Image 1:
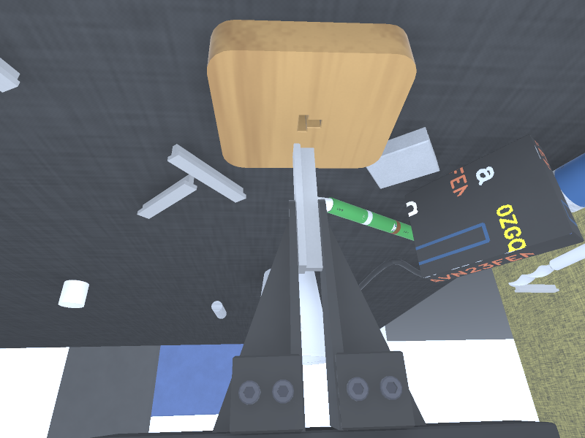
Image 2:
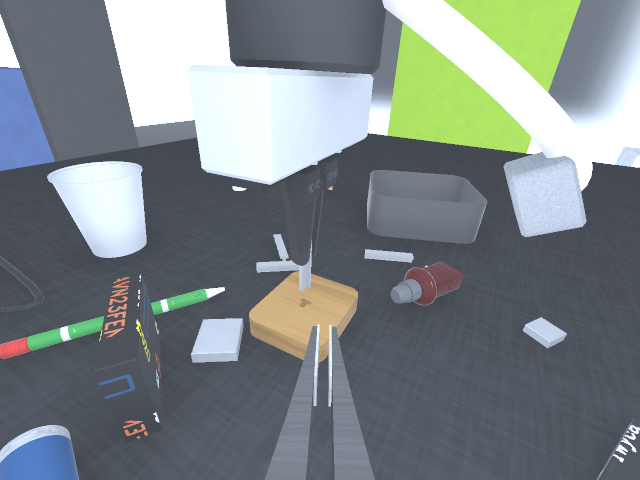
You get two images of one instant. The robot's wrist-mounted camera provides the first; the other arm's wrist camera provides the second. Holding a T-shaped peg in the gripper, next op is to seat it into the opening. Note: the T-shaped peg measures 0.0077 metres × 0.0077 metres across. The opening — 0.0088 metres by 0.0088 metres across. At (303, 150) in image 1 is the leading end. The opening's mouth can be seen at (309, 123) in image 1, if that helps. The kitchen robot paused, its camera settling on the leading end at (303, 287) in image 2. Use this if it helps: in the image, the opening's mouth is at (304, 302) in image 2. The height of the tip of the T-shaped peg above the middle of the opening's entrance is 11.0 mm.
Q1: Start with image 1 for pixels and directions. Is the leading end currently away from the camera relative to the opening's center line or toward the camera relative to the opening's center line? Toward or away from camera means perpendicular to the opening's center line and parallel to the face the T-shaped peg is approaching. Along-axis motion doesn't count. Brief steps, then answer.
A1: Image 1: leading end at (303, 150), opening at (309, 123)
Image 2: leading end at (303, 287), opening at (304, 302)
Let g be the gap along the axis, d the offset away from image 1's camera, and s the offset to the right in image 1
s ≈ -3.1 mm
In image 1 it looks 9.4 mm out along the axis: 0.73 g + 0.68 d + 0.01 s = 9.4
In image 2 it looks -0.7 mm across the axis (right is positive): -0.93 d - 0.38 s = -0.7
Solving: g = 11.0 mm, d = 2.0 mm
So: Away

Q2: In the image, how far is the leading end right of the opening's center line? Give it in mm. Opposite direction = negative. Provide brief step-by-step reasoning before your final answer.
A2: Leading end at (303, 150), opening at (309, 123)
Gap along the axis ≈ 11.0 mm
Pushed straight in, it lands at (302, 128)
Its miss has a component of 7.9 px left
Scale that way ≈ 2.56 px/mm
Offset = 7.9 / 2.56 = 3.1 mm
So: -3.1

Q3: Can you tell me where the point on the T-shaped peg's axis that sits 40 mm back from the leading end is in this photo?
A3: (308, 247)

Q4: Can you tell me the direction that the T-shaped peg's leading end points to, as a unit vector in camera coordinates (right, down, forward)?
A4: [-0.03, -0.88, 0.47]

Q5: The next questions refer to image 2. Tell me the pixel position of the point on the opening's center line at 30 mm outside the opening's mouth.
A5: (304, 268)

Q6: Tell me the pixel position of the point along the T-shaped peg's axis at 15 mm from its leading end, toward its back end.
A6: (303, 270)

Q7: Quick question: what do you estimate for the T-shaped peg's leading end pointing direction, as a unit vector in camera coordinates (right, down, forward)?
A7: [-0.04, 0.88, 0.48]

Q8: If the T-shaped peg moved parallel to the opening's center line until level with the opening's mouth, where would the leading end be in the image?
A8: (303, 299)
